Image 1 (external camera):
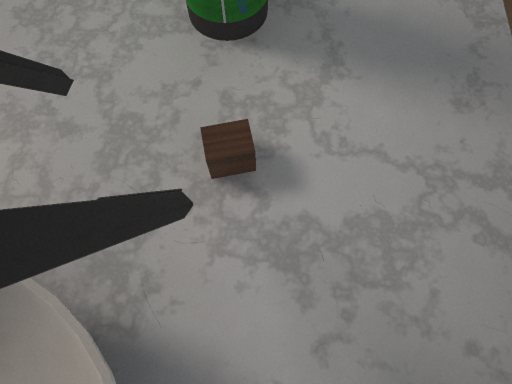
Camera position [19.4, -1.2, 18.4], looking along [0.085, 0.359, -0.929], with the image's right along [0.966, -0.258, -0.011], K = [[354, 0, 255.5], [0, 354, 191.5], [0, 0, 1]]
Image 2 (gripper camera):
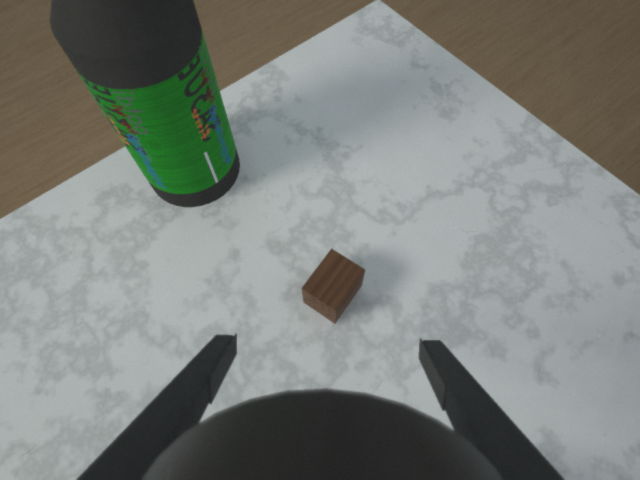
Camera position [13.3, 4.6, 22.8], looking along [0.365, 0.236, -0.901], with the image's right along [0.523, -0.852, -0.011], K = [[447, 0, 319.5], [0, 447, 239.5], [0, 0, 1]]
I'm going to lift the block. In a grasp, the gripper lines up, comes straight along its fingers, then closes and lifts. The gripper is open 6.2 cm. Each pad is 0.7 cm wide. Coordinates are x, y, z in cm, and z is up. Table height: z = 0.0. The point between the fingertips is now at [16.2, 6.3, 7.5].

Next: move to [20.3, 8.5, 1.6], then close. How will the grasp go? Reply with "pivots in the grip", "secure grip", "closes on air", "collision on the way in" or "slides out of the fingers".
secure grip

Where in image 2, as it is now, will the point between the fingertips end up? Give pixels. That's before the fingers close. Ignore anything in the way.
[330, 279]

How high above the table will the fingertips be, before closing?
1.6 cm
